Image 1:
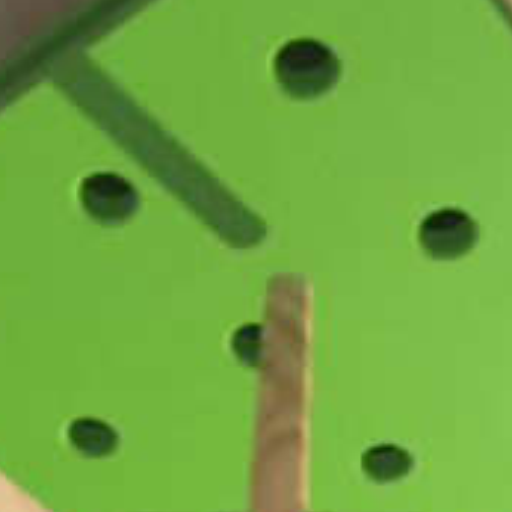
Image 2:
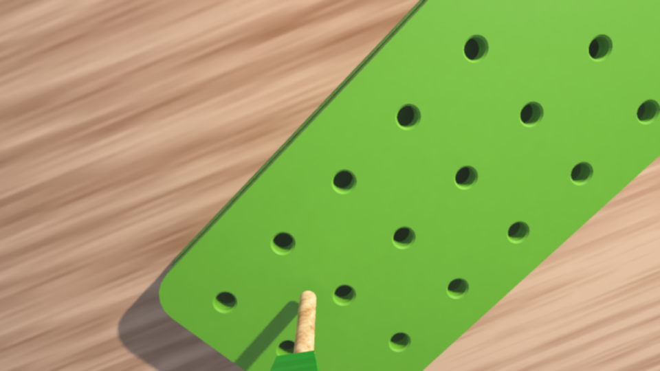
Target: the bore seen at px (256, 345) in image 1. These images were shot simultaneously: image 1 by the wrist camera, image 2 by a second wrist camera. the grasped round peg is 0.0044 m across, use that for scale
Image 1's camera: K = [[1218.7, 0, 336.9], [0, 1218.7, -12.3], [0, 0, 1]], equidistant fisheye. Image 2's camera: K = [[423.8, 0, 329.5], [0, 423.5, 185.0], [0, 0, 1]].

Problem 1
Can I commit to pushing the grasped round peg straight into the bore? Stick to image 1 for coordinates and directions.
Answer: No. Swing the grasped round peg's rear end 3 degrees to the right and 6 degrees away from the viewer, pivoting on its tip. Move the grasped round peg 3 mm to the left and 10 mm away from the viewer. Then push it straight in.
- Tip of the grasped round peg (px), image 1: [288, 291]
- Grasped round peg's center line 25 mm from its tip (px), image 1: [278, 465]
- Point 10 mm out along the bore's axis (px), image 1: [257, 414]
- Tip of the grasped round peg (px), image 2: [307, 297]
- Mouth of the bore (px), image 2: [344, 295]
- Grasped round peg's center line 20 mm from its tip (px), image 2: [303, 349]
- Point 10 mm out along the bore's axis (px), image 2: [349, 315]
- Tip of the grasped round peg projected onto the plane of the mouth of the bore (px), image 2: [307, 291]
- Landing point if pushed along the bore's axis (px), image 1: [287, 270]
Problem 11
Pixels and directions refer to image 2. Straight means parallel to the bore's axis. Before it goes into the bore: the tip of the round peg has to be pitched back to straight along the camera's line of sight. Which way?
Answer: Away from the lens
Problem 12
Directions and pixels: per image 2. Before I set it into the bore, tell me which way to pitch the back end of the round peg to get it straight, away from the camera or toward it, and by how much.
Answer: Toward the camera by 3°
